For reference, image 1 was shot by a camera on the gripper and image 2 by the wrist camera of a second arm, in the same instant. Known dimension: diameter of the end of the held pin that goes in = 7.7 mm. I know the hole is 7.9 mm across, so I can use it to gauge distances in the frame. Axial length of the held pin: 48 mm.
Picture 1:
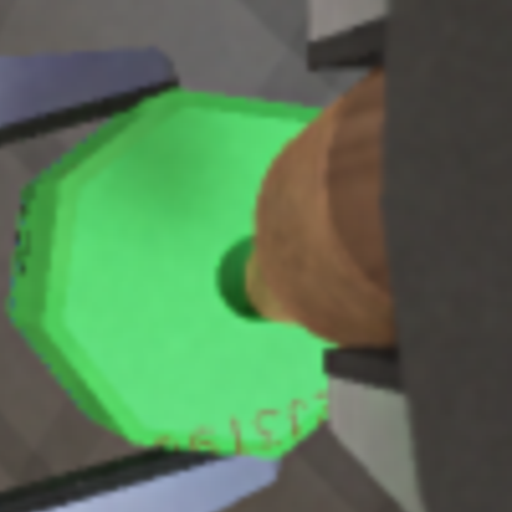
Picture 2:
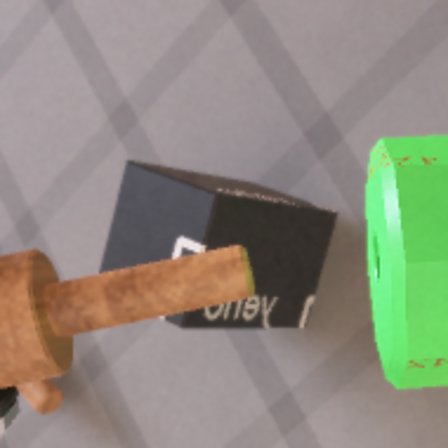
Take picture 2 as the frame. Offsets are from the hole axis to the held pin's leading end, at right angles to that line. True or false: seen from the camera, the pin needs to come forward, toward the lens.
False
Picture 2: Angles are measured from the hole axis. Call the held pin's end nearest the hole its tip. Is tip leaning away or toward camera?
toward
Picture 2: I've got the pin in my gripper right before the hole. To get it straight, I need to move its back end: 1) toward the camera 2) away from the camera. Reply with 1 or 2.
1
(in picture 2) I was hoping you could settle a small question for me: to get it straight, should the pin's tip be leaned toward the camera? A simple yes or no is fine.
No
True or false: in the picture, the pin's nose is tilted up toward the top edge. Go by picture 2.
True
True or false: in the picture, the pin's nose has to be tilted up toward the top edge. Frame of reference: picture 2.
False
